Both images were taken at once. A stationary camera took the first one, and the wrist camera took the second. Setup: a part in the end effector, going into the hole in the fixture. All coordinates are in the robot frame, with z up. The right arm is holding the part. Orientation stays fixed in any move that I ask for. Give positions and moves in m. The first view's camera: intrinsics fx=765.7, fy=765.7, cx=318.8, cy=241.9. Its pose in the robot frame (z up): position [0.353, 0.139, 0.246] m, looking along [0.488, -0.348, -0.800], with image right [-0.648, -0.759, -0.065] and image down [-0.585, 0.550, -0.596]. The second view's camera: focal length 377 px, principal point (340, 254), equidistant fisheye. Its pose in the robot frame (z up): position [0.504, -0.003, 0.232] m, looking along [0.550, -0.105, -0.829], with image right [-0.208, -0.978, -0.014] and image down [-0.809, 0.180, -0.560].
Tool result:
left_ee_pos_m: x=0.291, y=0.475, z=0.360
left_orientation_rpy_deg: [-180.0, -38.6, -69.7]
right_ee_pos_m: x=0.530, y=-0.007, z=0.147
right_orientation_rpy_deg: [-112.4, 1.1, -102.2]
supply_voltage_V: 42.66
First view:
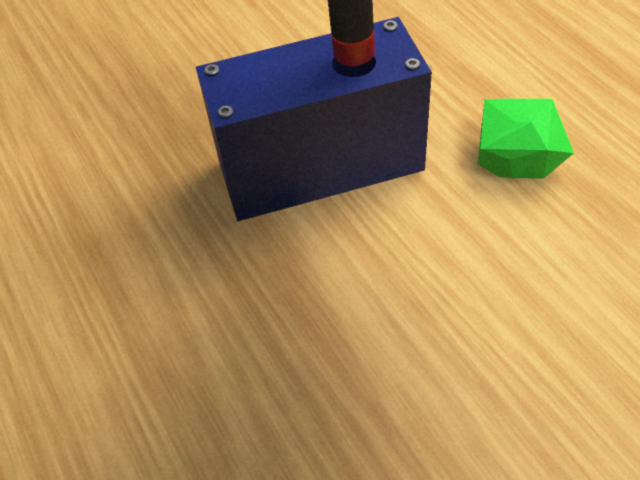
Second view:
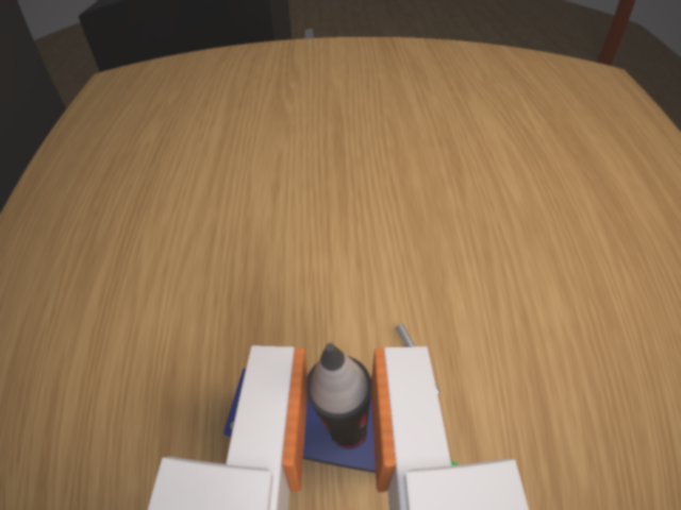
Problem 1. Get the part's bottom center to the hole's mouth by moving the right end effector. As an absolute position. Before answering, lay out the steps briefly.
Now at x=0.530, y=-0.007, z=0.147
Move by x=0.000, y=0.000, z=-0.004
x: 0.530 + 0.000 = 0.530
y: -0.007 + 0.000 = -0.007
z: 0.147 - 0.004 = 0.143
So: x=0.530, y=-0.007, z=0.143
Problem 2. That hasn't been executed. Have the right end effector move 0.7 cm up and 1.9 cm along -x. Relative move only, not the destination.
x=-0.019, y=0.000, z=0.007
